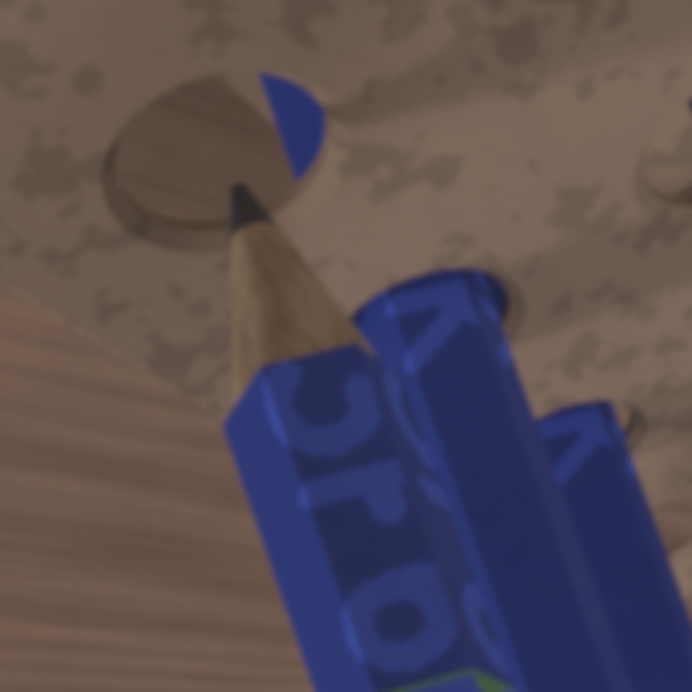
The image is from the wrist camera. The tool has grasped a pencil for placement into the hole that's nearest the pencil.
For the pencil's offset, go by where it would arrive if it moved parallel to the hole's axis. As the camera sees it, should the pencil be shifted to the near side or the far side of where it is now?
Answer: the far side
